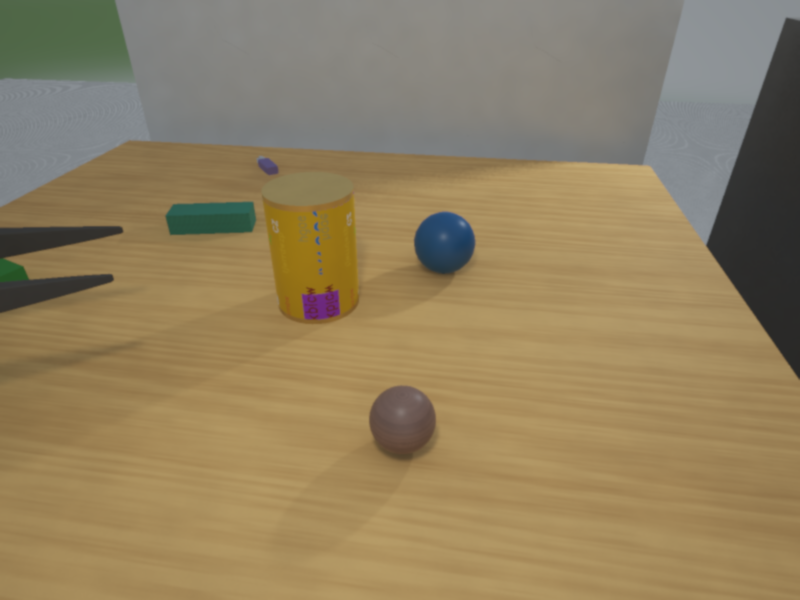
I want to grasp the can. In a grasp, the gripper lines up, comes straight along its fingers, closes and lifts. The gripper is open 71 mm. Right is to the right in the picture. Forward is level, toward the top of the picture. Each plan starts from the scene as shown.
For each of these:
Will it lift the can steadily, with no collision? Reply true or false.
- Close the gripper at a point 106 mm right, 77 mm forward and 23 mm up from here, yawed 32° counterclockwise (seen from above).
false
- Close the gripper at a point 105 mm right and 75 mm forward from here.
false
